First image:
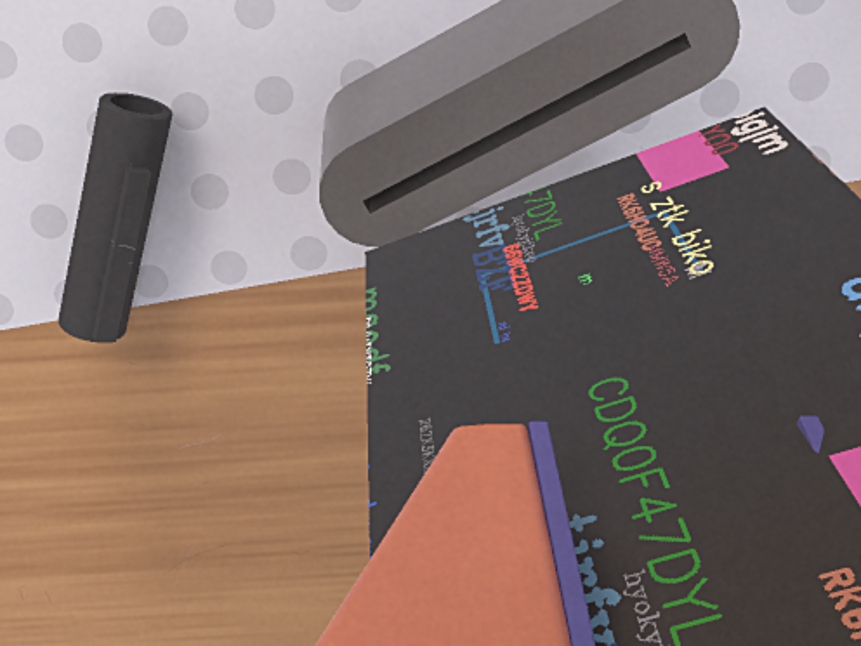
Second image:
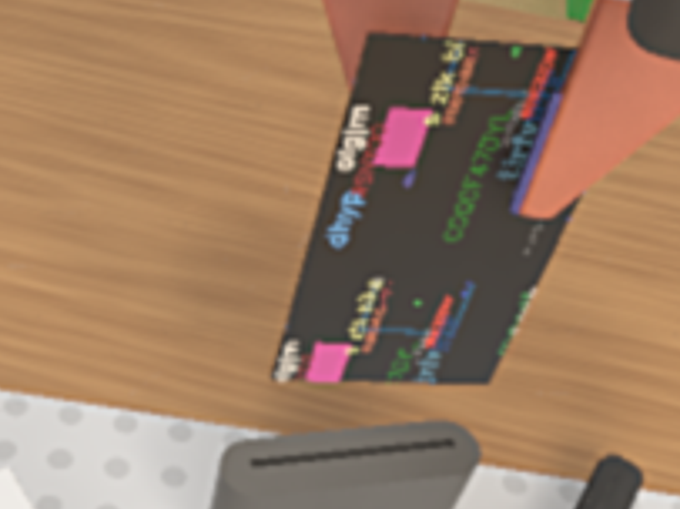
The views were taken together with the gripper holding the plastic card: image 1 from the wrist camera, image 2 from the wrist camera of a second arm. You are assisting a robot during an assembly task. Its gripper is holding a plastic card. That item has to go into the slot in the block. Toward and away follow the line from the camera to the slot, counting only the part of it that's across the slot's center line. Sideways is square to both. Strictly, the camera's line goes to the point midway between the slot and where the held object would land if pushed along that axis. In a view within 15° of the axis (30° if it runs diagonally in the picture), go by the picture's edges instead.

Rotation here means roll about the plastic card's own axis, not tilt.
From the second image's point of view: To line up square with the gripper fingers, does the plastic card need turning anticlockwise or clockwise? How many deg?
Clockwise, 22°
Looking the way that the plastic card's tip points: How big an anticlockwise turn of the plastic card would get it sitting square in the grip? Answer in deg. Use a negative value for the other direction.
-22
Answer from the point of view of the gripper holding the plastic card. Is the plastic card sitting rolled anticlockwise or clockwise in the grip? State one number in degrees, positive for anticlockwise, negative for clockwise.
+22
